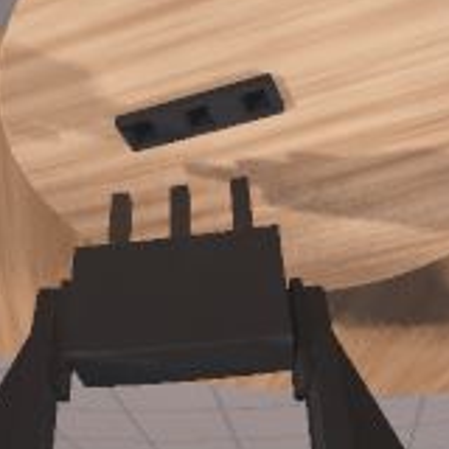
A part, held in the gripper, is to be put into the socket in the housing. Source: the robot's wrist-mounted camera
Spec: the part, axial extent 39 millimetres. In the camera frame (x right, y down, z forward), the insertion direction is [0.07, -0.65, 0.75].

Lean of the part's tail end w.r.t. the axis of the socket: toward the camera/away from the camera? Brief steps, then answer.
If it were straight, the part would be seen about 51° from end-on
It's seen about 48° from end-on
Its tail end leans 51 - 48 = 3° toward the camera, so its leading end points away from the camera
So: Toward
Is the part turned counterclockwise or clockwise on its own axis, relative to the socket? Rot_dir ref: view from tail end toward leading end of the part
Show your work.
Across its leading end, its midline runs from [113, 199] to [248, 182]
Matched to the socket, that would run from [119, 209] to [244, 171]
So it's rolled about 14° clockwise
So: Clockwise
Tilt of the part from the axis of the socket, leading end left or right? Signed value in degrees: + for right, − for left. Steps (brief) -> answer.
Leading end at [180, 191]
30 mm back along its center line: [181, 318]
If it were straight, that would be at [169, 322]
The difference has a component of 11.1 px right
At about 5.78 px/mm, that's 11.1 / 5.78 = 1.9 mm
Its tail end leans asin(1.9 / 30) = 4° that way, so its leading end points left
So: -4
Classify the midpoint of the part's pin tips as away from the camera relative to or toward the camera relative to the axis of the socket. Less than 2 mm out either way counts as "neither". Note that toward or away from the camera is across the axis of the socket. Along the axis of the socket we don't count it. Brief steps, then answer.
Leading end at [180, 191], socket at [198, 119]
Gap along the axis ≈ 8.5 mm
Pushed straight in, it lands at [182, 159]
Its miss has a component of 40.9 px away from the camera
Scale that way ≈ 3.37 px/mm
Offset = 40.9 / 3.37 = 12.1 mm
So: Away
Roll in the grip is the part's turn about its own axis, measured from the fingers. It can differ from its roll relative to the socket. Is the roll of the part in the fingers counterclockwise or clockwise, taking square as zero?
Counterclockwise
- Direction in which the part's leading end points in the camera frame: [0.01, -0.61, 0.79]
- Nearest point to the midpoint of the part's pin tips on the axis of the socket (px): [196, 151]
